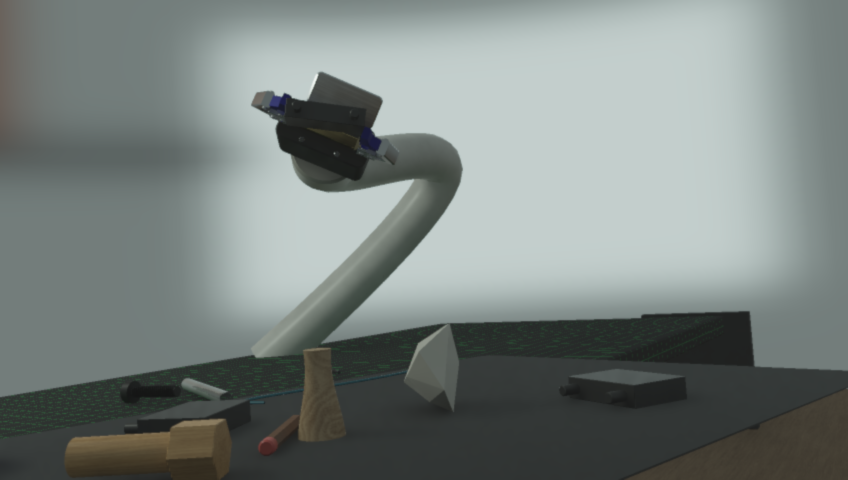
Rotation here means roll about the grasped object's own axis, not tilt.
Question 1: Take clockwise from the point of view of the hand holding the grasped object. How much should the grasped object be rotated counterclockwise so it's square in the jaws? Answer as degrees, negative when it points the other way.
16
